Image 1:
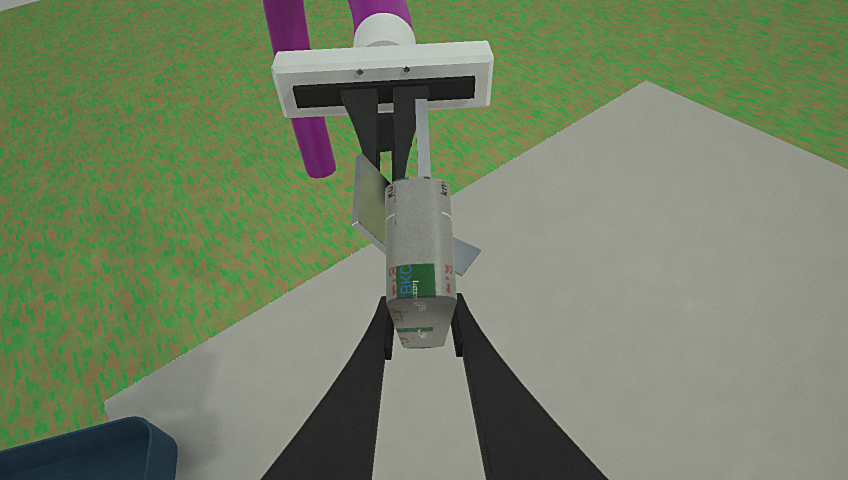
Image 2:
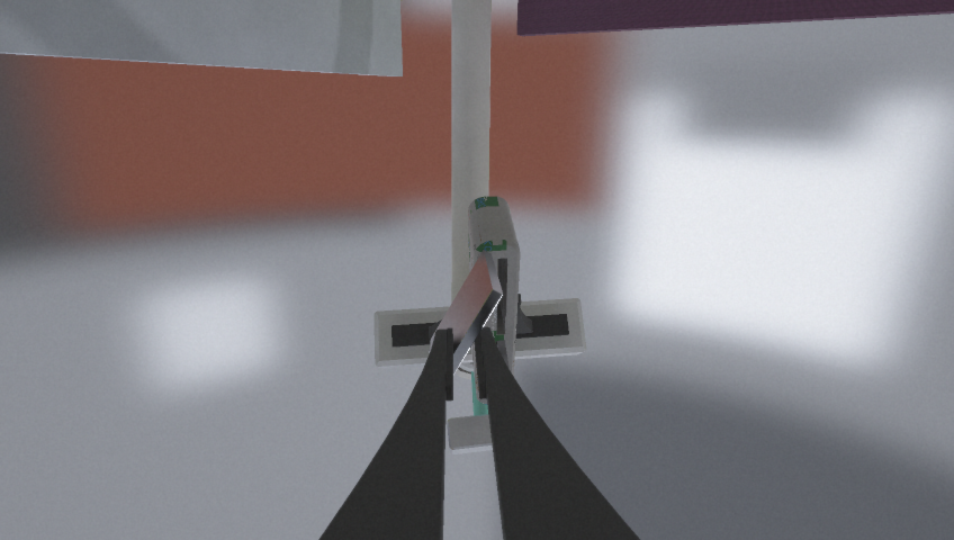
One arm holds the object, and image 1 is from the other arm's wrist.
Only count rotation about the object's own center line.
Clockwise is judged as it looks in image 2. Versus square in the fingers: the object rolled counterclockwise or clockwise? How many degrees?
Clockwise, 32°
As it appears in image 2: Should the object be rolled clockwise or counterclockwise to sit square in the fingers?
Counterclockwise
